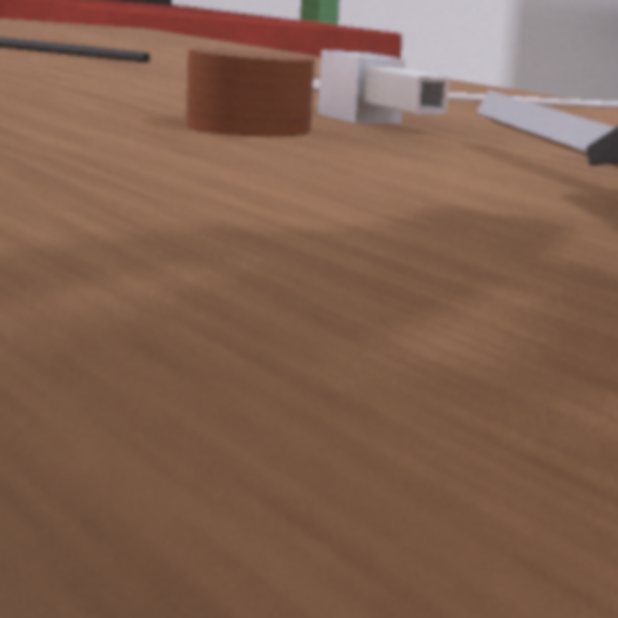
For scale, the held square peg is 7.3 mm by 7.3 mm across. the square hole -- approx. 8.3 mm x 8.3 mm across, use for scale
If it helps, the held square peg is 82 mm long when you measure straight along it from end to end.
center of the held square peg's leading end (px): (492,107)
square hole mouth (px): (432,95)
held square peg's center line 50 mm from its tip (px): (585,137)
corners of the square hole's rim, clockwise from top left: (422,81), (444,82), (442,109), (420,108)
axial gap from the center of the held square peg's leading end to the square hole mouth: 23 mm
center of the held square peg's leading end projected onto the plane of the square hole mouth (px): (443,97)
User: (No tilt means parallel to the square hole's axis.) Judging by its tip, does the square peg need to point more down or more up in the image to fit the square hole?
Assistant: down
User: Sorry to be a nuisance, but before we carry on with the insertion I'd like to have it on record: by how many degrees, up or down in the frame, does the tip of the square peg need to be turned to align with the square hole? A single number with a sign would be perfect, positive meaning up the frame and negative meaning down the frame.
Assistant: -3.3°
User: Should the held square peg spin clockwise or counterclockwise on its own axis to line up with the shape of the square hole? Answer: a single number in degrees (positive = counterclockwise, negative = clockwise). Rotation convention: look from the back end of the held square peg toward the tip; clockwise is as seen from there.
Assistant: 25.6
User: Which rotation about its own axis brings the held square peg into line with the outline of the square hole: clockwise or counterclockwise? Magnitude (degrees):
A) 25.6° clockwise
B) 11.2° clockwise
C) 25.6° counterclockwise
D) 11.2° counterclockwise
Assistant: C
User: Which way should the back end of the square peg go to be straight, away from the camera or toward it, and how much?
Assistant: Away from the camera, 13.1 degrees.
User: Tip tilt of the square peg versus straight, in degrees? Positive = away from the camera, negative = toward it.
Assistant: +13.1°
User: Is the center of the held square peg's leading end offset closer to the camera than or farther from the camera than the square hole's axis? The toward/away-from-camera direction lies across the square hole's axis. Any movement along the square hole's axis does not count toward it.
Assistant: farther
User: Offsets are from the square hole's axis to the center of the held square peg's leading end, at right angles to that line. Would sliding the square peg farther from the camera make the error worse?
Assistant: Yes
